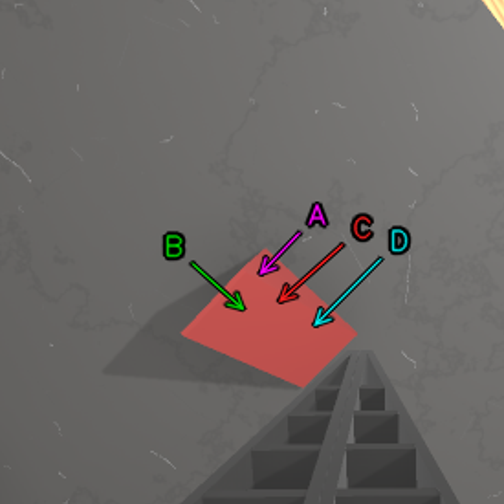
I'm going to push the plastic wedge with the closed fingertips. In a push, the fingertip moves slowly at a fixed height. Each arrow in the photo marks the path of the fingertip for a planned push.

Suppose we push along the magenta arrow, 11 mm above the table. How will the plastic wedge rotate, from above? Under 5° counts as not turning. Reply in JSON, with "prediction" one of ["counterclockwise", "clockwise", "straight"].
{"prediction": "counterclockwise"}
